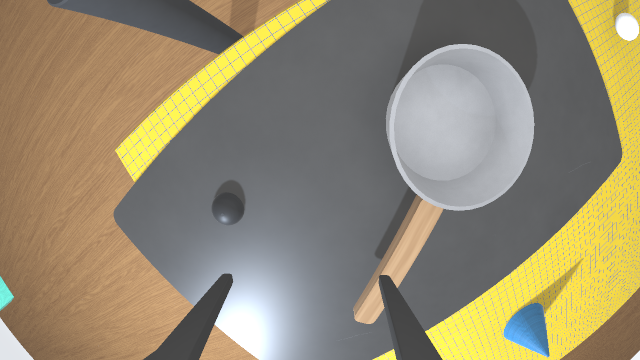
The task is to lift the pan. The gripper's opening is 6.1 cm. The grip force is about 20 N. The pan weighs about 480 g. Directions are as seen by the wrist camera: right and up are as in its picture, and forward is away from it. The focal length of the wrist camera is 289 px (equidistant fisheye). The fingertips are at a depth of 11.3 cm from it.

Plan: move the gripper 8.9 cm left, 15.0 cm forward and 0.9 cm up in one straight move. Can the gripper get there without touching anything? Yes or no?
Yes
